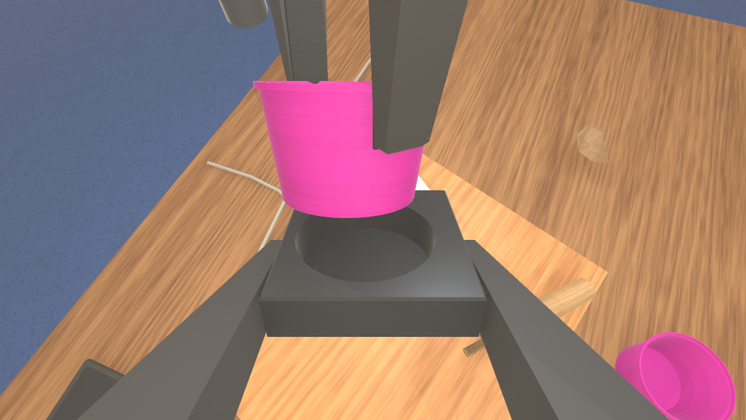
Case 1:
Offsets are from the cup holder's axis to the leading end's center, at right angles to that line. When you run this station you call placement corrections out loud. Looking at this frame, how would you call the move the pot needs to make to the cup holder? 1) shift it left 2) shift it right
2
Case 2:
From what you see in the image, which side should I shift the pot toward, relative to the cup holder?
The right
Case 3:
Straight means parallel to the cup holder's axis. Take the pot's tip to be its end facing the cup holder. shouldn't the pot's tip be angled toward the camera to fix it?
no
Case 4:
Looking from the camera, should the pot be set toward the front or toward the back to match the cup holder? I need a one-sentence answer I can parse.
It should be set toward the front.
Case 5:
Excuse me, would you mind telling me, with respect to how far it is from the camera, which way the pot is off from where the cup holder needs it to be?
Too far from the camera
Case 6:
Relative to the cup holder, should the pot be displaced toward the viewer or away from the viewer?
Toward the viewer
